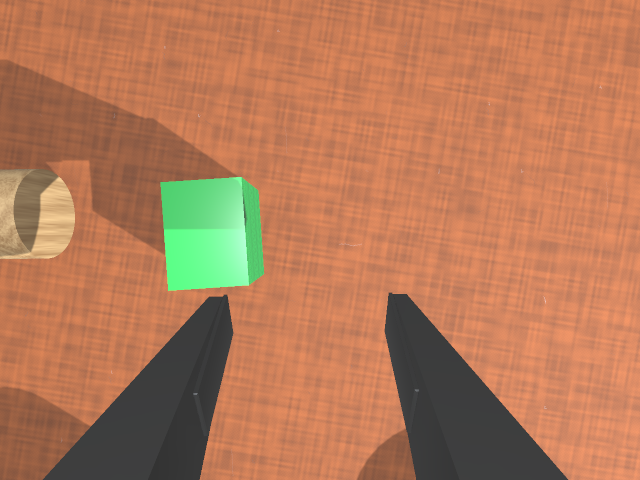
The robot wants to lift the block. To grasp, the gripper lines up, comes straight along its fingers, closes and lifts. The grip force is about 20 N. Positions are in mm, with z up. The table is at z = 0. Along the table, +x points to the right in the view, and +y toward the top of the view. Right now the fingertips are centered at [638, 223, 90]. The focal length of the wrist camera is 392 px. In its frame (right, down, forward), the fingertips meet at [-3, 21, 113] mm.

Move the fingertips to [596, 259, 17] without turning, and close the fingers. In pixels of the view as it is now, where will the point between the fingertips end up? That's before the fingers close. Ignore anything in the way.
[222, 205]

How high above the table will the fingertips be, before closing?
17 mm

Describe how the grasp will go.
It's held firmly, and lifts cleanly.

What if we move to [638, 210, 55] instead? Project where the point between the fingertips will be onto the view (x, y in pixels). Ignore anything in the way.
[310, 328]

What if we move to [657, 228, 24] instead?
[353, 272]
